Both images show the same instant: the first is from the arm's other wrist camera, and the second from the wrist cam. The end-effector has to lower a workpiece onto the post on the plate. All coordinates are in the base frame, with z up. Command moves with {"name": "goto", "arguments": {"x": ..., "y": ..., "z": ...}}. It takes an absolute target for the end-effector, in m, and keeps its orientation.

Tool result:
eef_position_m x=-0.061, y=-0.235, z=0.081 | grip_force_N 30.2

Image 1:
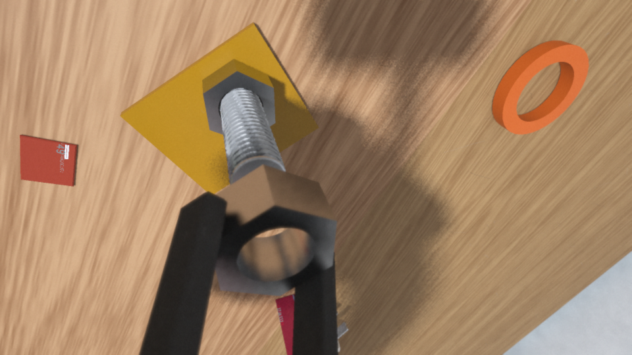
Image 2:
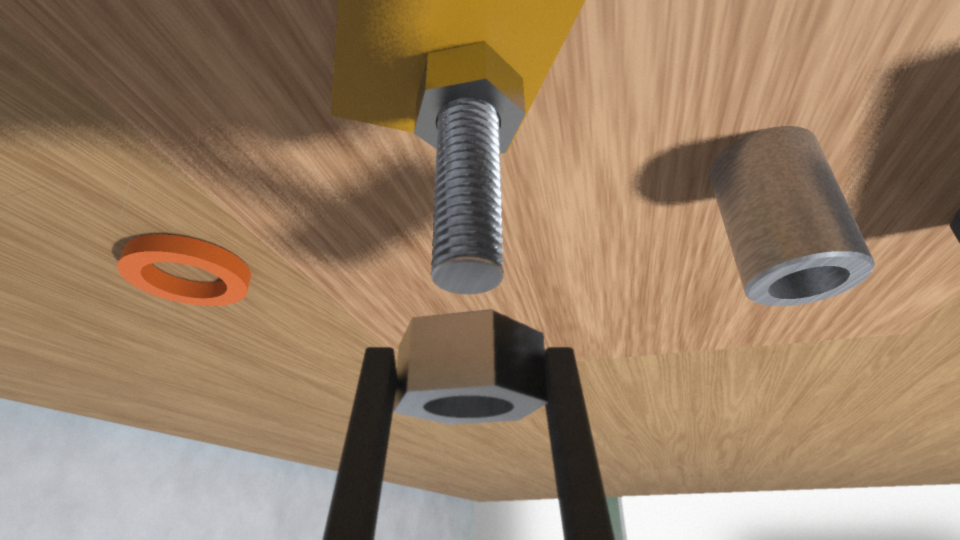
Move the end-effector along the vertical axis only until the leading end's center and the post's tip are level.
{"name": "goto", "arguments": {"x": -0.061, "y": -0.235, "z": 0.068}}
